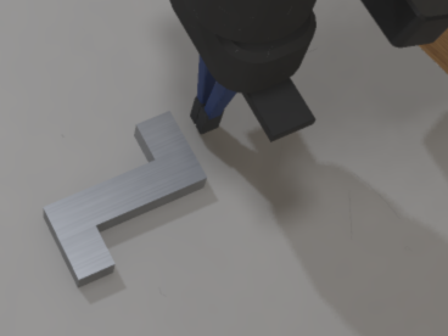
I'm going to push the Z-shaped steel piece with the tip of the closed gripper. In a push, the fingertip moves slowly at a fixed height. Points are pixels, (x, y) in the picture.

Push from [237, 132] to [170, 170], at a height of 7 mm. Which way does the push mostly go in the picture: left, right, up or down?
left

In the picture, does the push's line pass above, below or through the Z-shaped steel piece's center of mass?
Through it

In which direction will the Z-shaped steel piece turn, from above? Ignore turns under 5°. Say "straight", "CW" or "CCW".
straight
